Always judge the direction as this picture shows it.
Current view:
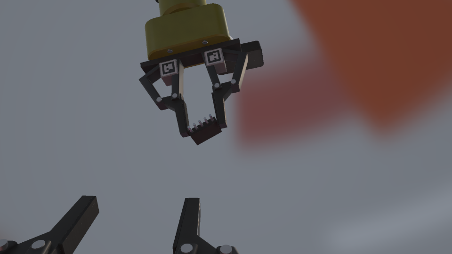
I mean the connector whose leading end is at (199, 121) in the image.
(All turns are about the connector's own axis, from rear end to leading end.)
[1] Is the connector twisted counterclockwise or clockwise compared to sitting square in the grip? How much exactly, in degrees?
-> 17 degrees counterclockwise
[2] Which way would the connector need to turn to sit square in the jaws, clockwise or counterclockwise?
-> clockwise
